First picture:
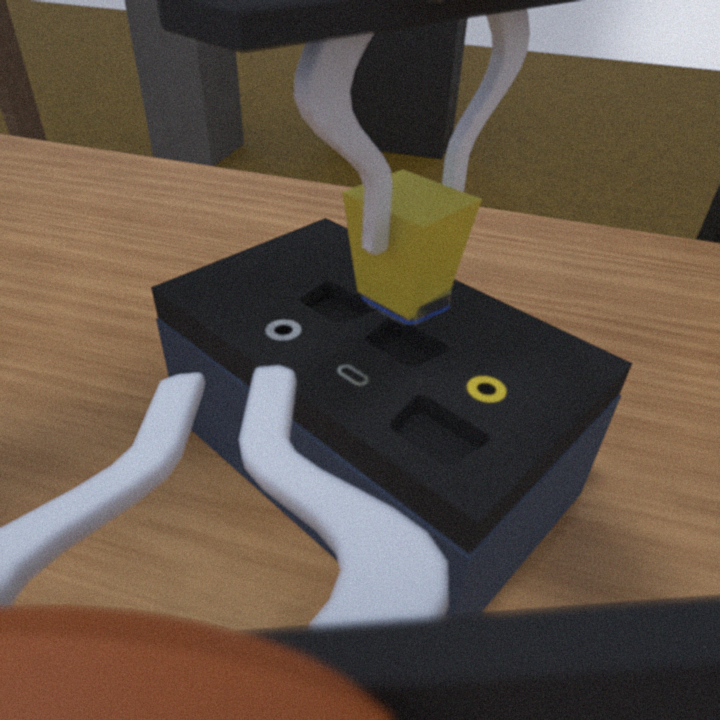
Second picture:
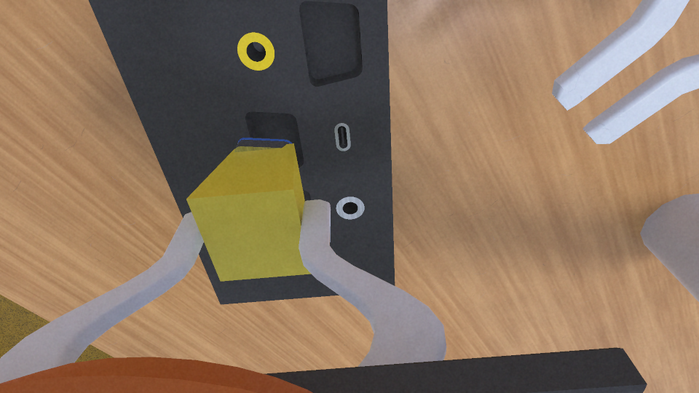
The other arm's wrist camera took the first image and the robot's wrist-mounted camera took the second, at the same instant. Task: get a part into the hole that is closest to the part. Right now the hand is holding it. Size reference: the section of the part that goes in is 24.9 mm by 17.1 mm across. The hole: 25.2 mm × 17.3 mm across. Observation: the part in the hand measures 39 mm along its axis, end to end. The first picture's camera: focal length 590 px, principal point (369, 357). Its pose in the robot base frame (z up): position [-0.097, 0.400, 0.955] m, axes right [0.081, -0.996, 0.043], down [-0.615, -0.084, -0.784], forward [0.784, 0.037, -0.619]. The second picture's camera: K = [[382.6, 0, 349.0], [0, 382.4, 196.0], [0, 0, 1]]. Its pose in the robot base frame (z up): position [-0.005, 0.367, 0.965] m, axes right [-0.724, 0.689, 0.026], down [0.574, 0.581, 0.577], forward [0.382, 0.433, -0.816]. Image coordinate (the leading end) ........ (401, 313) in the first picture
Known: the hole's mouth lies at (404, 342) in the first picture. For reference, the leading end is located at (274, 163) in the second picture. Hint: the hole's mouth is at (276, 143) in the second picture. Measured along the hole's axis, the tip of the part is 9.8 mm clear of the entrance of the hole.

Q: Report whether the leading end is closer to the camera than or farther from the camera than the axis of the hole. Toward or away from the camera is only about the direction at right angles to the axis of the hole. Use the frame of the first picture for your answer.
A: Farther

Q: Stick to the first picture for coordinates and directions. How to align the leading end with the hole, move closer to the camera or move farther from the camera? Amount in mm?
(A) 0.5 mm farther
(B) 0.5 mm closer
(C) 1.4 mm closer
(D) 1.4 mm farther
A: C

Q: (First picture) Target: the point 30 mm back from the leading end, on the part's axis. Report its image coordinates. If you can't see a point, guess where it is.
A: (409, 224)

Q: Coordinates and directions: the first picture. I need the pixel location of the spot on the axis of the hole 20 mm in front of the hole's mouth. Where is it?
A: (410, 288)

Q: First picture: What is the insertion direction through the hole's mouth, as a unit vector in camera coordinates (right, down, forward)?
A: [-0.04, 0.78, 0.62]

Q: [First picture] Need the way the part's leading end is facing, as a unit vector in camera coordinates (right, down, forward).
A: [-0.04, 0.78, 0.62]

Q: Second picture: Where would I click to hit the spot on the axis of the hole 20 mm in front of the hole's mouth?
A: (268, 173)

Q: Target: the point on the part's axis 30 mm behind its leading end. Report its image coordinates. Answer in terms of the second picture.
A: (259, 218)

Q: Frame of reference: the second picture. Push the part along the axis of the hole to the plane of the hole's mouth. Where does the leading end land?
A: (277, 149)

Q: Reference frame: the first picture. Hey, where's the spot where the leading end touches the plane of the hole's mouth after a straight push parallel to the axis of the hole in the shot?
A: (399, 338)
